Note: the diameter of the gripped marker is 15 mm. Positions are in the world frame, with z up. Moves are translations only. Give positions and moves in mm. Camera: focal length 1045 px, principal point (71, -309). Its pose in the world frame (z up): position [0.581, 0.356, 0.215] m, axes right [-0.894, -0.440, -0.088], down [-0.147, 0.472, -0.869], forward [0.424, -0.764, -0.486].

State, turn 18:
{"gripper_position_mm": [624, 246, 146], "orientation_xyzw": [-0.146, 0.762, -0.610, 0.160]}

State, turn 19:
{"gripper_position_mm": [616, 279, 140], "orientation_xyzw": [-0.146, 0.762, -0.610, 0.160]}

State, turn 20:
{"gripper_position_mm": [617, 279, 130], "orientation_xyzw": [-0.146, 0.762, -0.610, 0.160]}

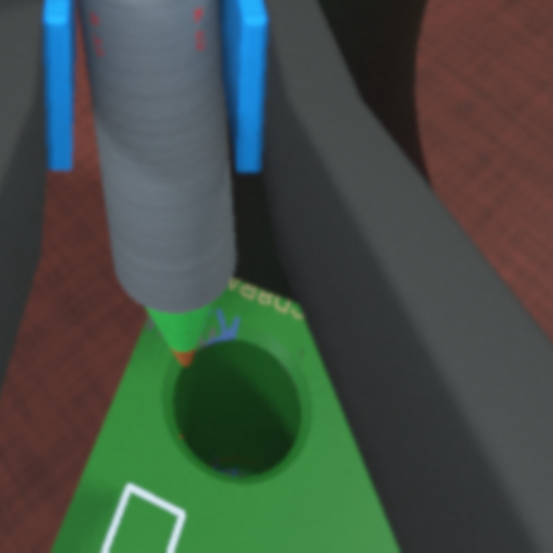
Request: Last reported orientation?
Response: [-0.146, 0.762, -0.610, 0.160]
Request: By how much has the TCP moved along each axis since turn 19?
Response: [1, 0, -10]
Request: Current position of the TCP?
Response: [617, 279, 130]
